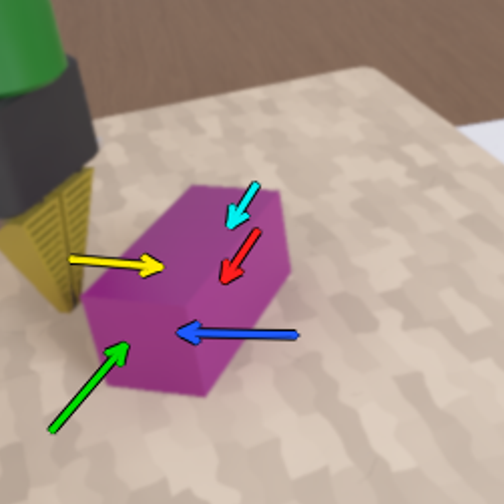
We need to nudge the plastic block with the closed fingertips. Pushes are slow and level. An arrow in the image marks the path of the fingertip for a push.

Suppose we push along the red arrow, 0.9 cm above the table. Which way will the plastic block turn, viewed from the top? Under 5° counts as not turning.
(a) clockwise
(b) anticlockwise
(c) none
c
